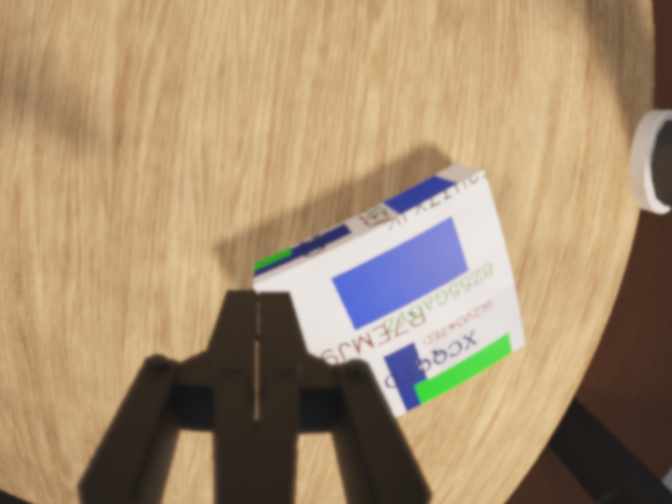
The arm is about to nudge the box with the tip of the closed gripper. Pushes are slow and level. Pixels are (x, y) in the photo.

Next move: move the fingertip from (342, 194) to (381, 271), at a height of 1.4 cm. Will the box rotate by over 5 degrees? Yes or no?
No
